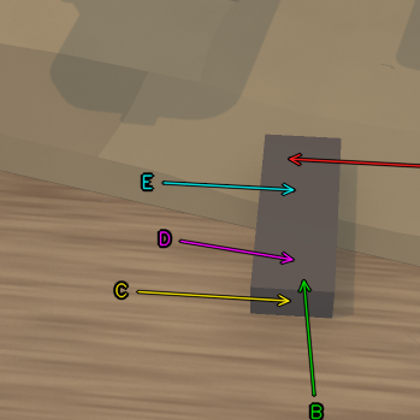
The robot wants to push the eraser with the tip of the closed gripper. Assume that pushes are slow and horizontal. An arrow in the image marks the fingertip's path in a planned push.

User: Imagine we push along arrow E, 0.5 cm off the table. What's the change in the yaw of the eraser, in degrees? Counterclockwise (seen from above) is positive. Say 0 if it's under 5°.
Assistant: -20
